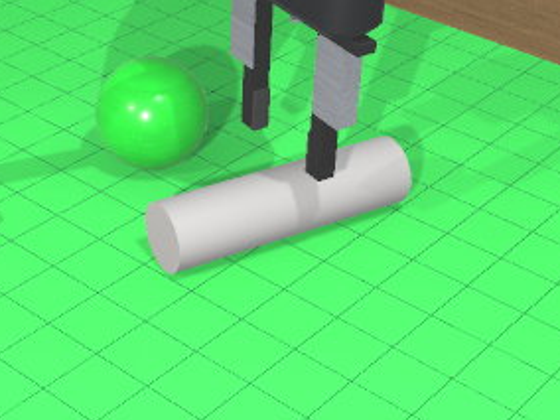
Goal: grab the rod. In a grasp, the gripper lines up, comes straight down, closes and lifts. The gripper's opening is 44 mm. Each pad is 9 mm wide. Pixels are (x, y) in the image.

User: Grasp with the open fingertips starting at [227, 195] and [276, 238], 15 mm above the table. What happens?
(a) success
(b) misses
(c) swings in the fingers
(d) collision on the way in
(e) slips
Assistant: a
